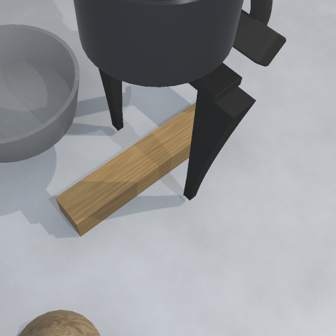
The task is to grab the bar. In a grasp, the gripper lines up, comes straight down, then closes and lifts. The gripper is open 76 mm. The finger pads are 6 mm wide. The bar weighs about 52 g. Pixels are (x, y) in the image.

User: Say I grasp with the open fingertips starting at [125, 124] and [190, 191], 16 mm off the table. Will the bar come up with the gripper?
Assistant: Yes
